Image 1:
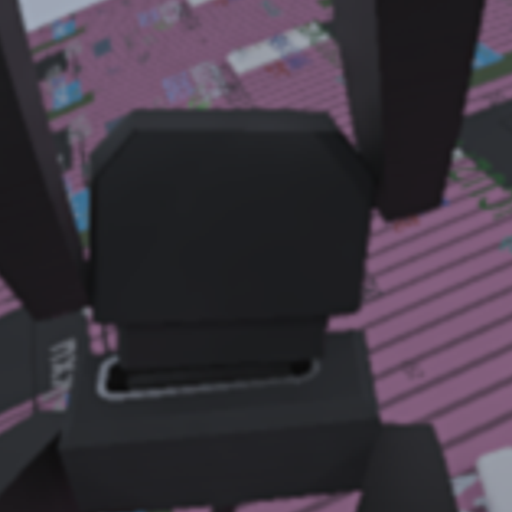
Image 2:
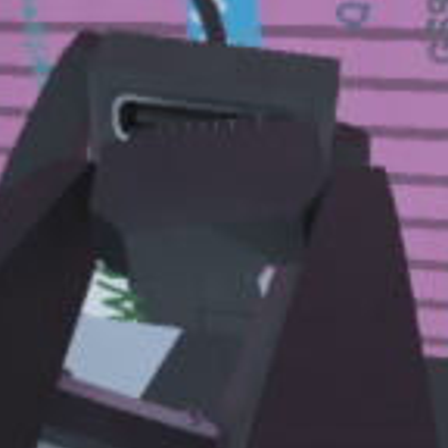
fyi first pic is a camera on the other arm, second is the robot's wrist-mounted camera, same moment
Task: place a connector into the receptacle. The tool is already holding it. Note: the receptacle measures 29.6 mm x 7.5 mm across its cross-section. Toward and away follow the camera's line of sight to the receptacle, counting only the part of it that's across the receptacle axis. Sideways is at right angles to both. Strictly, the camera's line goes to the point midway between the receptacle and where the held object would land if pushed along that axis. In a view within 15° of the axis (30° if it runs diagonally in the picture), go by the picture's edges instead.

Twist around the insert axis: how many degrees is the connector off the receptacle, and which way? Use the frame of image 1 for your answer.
9°, counterclockwise
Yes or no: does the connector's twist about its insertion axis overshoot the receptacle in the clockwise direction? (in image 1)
No
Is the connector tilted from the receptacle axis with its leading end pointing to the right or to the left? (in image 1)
left
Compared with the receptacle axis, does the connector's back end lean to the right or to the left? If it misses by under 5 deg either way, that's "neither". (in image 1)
right
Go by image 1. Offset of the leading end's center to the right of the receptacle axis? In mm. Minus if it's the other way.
2
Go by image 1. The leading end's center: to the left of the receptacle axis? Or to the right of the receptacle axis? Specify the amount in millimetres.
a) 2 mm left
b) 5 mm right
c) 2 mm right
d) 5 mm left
c
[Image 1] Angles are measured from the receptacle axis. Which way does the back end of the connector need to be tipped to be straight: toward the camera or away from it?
The back end needs to be tipped toward the camera.
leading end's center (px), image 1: (221, 352)
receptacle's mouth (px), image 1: (207, 368)
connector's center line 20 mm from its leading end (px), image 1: (228, 218)
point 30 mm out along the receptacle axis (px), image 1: (178, 176)
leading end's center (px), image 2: (211, 138)
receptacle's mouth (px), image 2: (201, 127)
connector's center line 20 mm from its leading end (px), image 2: (213, 199)
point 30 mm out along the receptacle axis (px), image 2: (170, 236)
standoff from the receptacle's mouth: 3 mm
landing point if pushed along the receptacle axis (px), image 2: (214, 129)
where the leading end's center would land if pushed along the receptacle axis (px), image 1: (223, 367)
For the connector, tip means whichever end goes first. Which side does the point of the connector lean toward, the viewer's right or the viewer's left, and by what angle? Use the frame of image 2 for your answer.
The viewer's left, 8°
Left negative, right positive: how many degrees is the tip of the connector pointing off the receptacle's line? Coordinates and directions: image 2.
-8°
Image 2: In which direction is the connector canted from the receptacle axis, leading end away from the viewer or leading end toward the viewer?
away
